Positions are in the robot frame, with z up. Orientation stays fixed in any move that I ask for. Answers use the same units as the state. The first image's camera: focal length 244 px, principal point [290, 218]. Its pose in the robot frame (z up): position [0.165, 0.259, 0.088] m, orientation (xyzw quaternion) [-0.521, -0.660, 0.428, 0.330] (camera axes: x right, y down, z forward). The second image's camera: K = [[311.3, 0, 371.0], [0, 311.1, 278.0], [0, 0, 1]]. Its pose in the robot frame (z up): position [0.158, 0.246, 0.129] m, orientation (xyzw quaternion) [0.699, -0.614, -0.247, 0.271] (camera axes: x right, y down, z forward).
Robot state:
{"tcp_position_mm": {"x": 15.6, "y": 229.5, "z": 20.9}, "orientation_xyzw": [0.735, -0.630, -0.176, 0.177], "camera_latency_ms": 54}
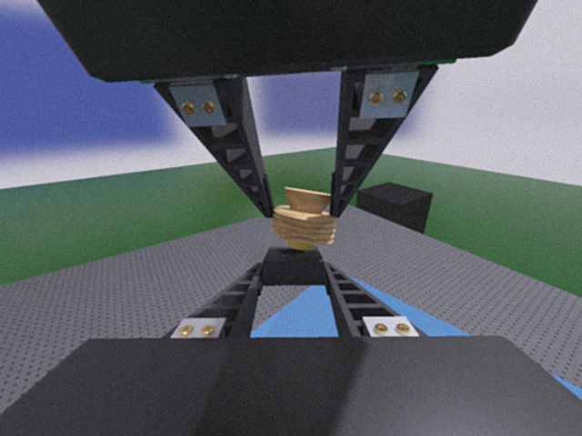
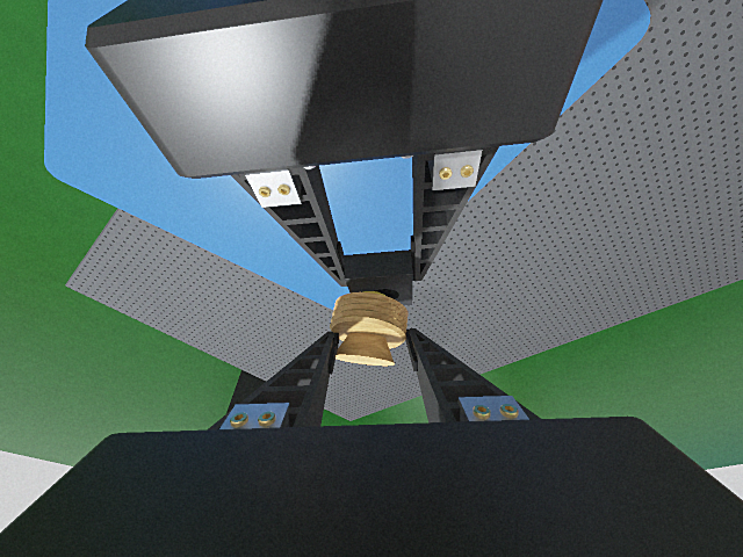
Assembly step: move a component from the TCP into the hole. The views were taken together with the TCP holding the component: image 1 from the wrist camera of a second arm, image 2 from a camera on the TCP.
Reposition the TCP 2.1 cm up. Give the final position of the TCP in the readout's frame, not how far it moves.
{"x": 15.6, "y": 229.5, "z": 41.9}
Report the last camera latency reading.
54 ms
